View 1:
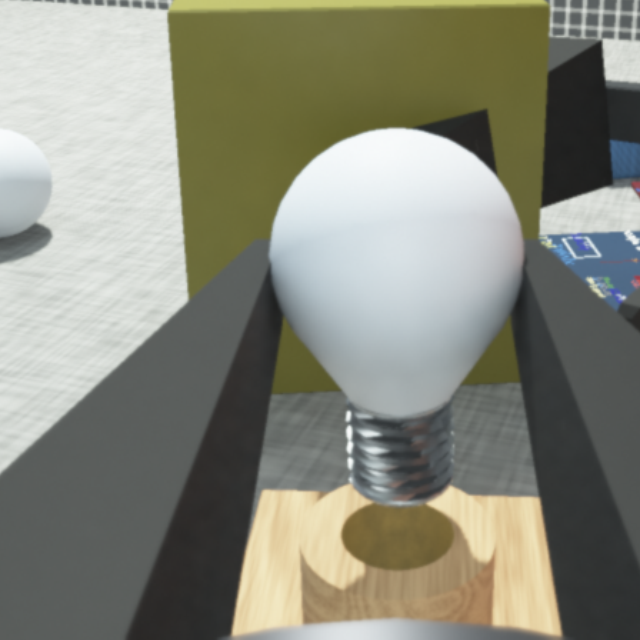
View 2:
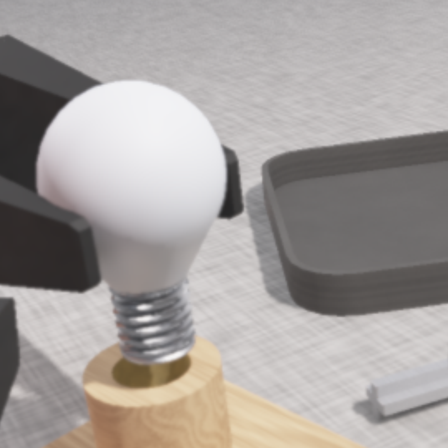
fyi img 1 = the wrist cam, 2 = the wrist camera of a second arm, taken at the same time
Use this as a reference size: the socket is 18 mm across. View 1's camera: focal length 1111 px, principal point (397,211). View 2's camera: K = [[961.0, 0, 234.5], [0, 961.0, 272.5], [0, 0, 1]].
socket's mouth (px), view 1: (397,533)
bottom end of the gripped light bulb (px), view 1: (402,478)
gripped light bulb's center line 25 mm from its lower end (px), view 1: (398,339)
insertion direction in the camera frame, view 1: [0.00, 0.93, 0.36]
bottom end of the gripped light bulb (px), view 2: (158,346)
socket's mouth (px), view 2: (151,366)
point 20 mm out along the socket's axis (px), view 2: (137,286)
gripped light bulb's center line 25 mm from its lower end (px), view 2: (142,240)
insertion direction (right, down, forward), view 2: [0.11, 0.89, 0.43]
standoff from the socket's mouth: 7.1 mm
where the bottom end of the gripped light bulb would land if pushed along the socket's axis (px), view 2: (163,374)
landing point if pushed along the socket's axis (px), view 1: (401,515)

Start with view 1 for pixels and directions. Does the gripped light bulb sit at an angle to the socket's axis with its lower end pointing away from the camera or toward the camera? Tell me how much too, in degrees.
0.5° away

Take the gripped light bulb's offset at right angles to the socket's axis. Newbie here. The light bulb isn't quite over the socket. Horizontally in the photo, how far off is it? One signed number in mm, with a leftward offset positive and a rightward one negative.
-0.7 mm

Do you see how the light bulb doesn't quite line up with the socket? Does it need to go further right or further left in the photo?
It needs to go further left.

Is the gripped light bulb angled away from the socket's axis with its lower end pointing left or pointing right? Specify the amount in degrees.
1.2° right

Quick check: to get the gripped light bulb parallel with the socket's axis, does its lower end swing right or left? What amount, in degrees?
1.2° left

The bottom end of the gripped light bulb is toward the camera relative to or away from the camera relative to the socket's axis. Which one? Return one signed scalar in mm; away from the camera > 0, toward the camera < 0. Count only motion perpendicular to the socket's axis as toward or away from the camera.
4.6

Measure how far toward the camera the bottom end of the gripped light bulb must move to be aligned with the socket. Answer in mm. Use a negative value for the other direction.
4.6

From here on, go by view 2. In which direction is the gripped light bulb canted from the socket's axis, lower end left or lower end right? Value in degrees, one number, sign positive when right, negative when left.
-0.7

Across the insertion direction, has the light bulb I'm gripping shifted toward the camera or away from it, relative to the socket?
It has shifted toward the camera.

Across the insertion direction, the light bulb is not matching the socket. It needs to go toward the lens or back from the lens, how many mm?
Back from the lens, 4.1 mm.
